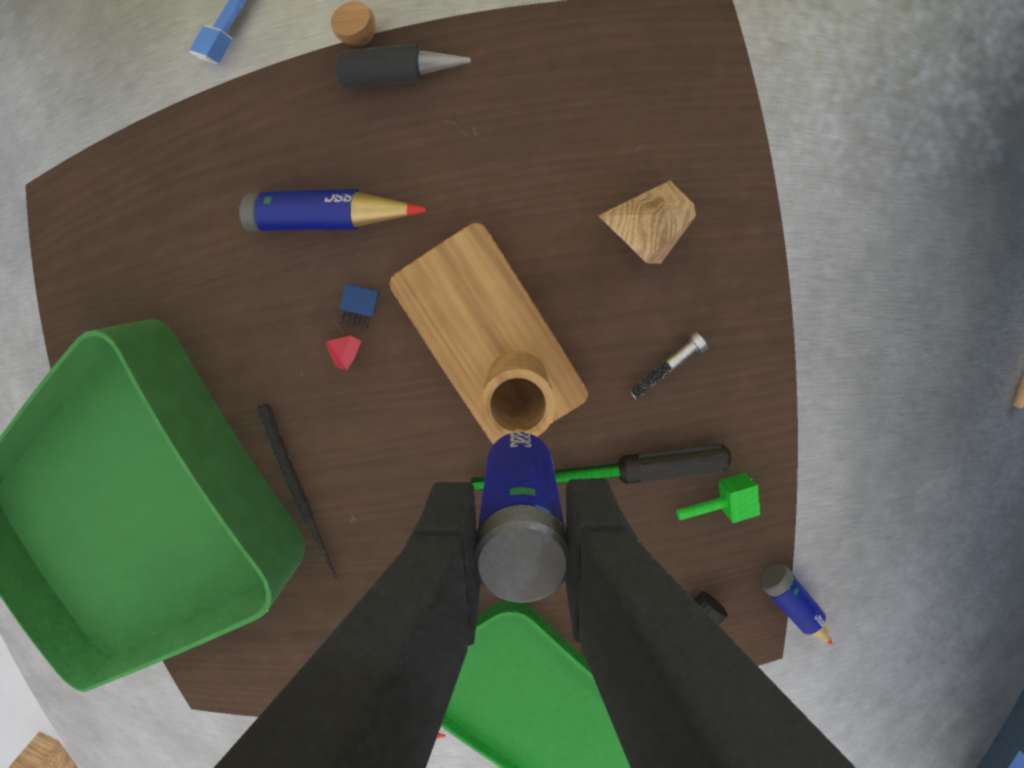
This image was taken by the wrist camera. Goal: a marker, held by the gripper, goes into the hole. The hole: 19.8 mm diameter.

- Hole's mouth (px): (517, 406)
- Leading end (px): (518, 430)
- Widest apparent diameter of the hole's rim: 56 px
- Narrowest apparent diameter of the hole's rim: 54 px
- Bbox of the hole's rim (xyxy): [489, 378, 545, 432]
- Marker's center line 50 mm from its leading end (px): (520, 488)
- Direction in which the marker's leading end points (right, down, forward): [0.00, -0.21, 0.98]
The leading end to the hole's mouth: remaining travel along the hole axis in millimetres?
Can't tell exactly when looking along the axis: probably 5 to 24 mm. A look from the side would settle it.
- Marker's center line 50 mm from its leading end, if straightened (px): (520, 488)
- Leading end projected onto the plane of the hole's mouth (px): (518, 423)
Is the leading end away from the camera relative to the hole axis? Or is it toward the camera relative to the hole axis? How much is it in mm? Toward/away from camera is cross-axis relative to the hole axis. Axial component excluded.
Away, 6.5 mm
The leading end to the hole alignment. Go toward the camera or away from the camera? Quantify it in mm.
Toward, 6.5 mm
